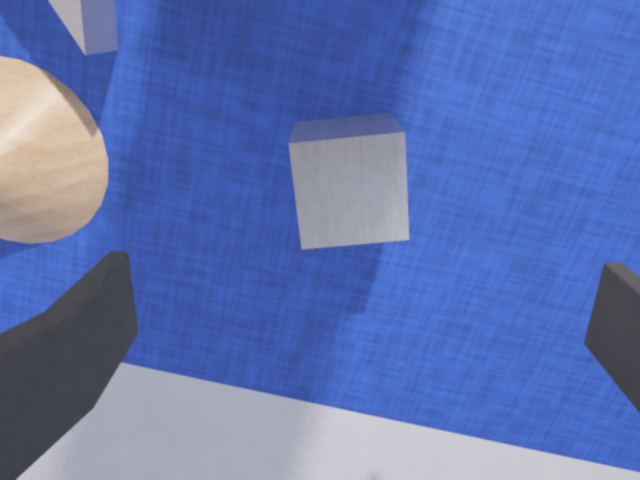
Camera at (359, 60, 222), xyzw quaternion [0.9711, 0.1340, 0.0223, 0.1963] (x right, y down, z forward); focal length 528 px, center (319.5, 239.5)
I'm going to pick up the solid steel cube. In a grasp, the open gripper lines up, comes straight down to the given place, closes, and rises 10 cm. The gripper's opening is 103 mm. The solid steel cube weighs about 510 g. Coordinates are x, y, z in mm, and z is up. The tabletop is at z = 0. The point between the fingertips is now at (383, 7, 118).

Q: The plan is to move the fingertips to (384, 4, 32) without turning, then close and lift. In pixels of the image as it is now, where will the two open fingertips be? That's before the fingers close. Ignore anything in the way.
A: (211, 190) and (484, 196)

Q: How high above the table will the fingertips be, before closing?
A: 32 mm

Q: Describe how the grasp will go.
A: It's held firmly, and lifts cleanly.
